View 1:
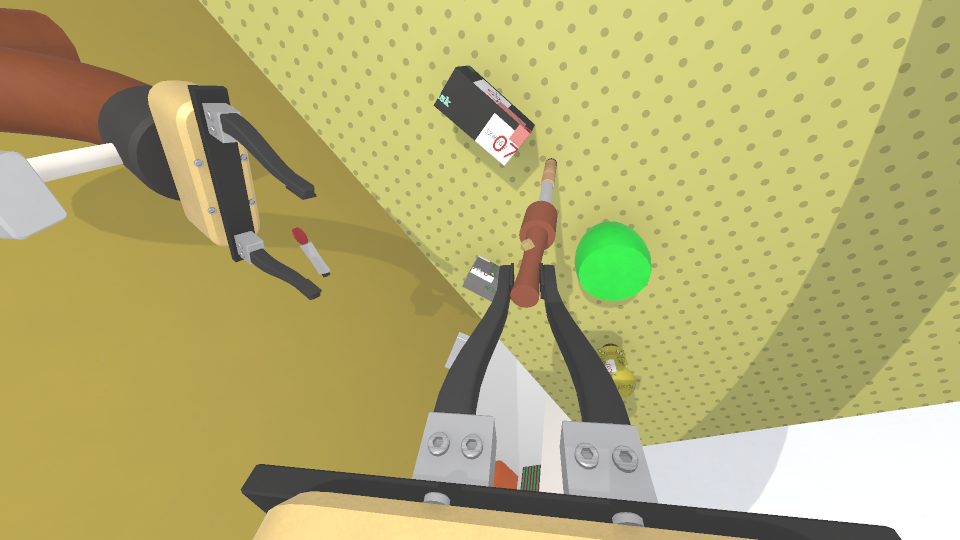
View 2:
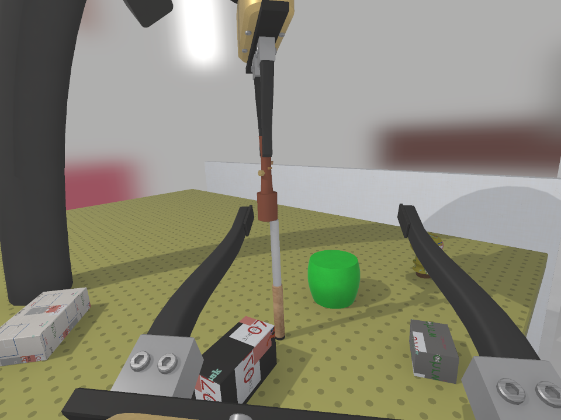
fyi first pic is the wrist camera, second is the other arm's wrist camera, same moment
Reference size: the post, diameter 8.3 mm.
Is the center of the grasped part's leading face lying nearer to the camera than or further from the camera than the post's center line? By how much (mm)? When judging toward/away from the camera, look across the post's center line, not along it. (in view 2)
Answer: nearer, 0.9 mm
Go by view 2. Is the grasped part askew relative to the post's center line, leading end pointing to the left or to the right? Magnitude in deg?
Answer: left, 1°
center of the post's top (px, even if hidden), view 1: (540, 223)
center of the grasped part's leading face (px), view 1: (541, 215)
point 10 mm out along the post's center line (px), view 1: (539, 231)
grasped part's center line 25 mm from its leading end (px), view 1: (536, 236)
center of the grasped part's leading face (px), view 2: (267, 218)
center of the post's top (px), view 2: (274, 219)
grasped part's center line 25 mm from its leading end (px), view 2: (266, 192)
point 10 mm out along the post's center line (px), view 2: (273, 209)
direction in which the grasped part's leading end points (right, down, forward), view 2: [0.02, 0.97, 0.25]
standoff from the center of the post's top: 1.3 mm
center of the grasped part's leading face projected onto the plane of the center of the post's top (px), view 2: (267, 220)
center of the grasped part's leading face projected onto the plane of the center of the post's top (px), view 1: (541, 214)
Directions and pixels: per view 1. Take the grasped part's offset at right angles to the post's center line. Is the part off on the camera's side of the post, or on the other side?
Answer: the camera's side
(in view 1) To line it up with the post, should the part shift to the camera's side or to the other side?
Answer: the other side
